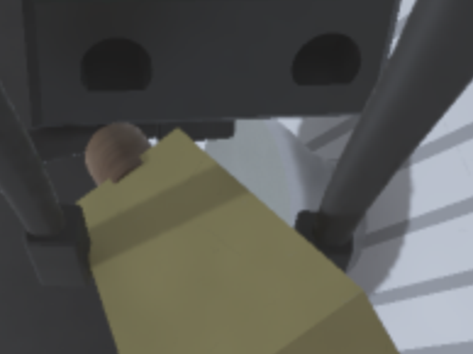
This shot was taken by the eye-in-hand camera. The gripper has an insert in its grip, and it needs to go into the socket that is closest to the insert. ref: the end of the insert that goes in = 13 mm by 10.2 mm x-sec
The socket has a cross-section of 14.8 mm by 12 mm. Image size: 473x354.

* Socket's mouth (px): [116, 71]
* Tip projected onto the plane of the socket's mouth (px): [109, 106]

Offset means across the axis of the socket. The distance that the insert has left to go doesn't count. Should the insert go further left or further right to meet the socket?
right

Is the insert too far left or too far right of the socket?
left
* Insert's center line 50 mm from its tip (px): [207, 290]

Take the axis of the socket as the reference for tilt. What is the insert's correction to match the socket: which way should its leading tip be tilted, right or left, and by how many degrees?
Right, 13 degrees

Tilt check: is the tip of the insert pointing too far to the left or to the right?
left
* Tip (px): [116, 152]
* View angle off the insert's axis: 31 degrees

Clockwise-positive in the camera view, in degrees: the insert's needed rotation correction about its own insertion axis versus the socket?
31°

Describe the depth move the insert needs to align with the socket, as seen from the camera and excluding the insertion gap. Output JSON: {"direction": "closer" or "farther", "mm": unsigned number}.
{"direction": "closer", "mm": 7.9}

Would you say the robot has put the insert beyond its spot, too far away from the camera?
Yes
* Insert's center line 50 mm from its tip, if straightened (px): [144, 337]
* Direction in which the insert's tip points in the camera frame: [-0.36, -0.59, 0.73]

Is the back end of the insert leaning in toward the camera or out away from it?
toward
